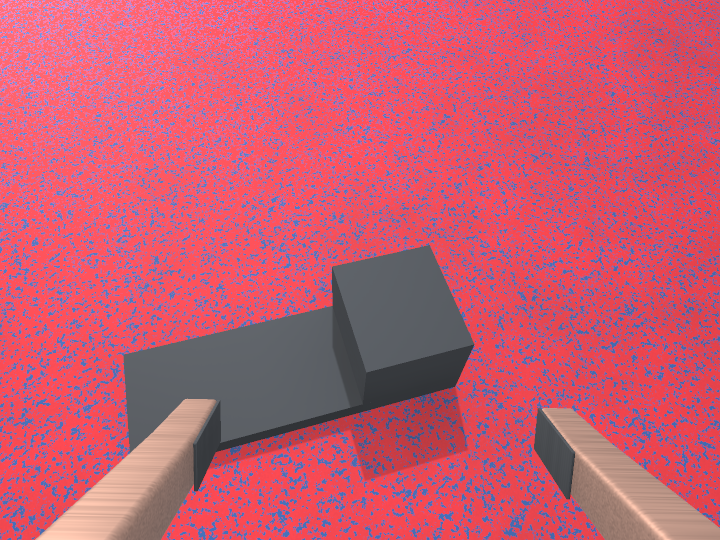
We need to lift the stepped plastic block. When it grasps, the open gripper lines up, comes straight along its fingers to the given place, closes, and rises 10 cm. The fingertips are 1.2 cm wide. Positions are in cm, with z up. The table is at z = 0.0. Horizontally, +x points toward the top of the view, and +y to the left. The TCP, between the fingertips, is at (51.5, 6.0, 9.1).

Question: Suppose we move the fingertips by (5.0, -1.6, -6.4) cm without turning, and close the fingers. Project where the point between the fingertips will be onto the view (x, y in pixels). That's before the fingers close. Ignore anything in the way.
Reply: (404, 356)

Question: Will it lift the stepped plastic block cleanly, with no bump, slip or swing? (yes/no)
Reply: yes

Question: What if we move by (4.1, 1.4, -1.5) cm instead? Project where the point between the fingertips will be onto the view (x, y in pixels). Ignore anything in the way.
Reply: (330, 316)

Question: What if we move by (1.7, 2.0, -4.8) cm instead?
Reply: (313, 422)
